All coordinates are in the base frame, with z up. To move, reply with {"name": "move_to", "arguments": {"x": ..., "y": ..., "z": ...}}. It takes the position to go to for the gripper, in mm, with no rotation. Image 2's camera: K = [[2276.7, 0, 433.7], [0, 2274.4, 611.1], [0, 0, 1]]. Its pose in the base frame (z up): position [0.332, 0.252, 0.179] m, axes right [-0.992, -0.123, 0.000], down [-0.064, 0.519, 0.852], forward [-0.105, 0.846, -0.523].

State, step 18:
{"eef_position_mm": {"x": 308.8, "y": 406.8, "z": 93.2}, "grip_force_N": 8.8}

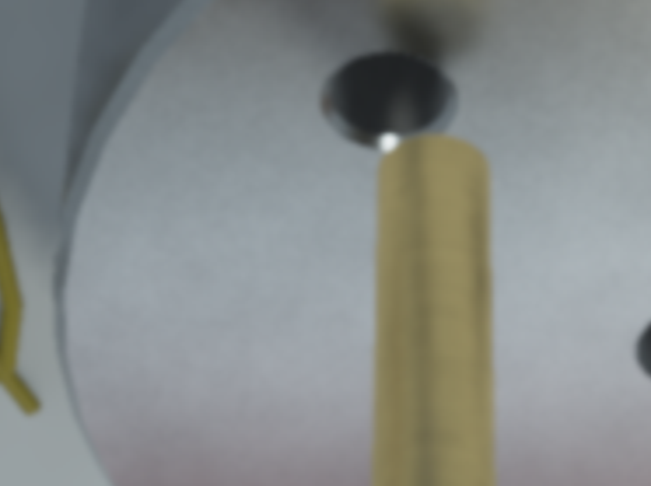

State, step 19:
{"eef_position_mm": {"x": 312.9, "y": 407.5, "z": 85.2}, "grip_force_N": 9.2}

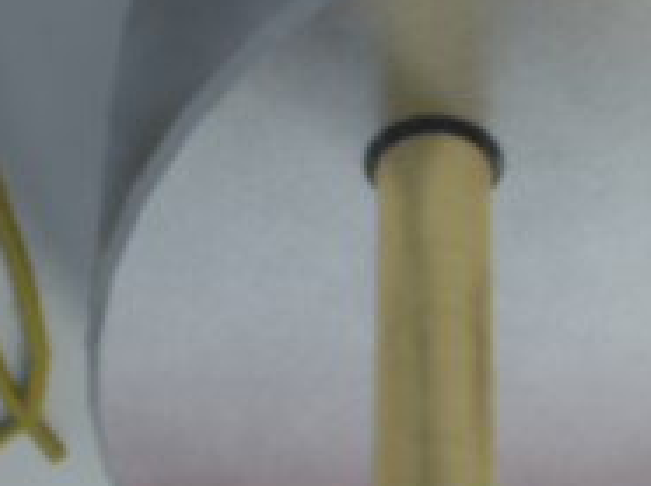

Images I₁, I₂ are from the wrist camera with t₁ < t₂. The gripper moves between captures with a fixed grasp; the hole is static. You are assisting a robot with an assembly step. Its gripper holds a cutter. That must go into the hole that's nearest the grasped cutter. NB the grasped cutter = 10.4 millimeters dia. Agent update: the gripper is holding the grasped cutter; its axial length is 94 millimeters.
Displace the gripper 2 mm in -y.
{"name": "move_to", "arguments": {"x": 312.9, "y": 405.5, "z": 85.2}}
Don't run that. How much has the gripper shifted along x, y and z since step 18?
{"x": 4.1, "y": 0.7, "z": -8.0}
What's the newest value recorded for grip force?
9.2 N
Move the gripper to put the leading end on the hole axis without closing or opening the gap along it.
{"name": "move_to", "arguments": {"x": 312.9, "y": 407.5, "z": 85.2}}
